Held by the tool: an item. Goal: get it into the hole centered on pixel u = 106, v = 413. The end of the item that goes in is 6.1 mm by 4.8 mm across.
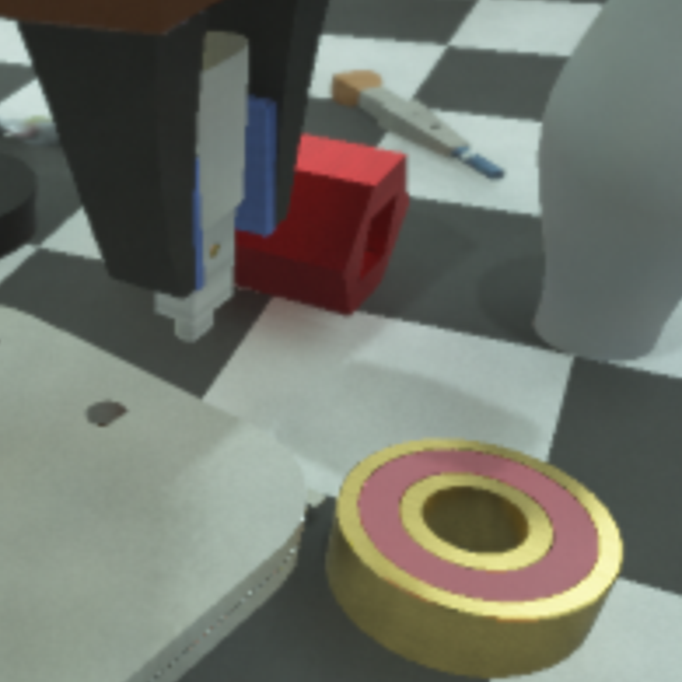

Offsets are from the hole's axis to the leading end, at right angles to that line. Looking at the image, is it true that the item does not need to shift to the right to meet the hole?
Yes

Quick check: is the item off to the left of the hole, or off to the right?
It's off to the right.

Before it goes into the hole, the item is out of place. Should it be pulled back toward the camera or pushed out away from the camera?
Pulled back
